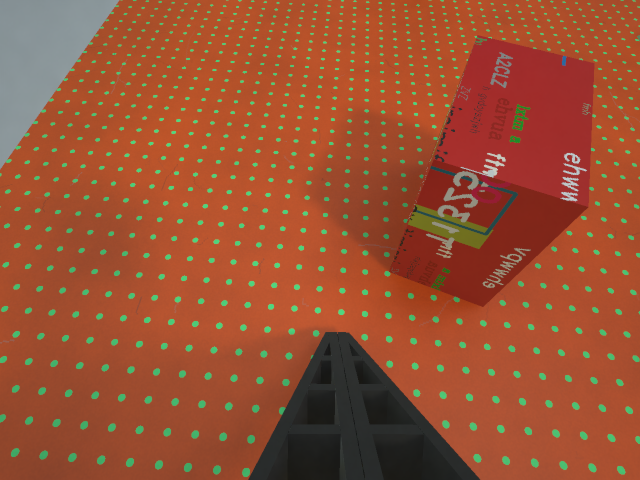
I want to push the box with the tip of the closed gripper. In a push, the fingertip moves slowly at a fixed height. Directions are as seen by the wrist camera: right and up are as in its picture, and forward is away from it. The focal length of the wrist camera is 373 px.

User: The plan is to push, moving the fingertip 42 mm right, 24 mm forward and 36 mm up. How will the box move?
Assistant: It slides along with almost no turn.
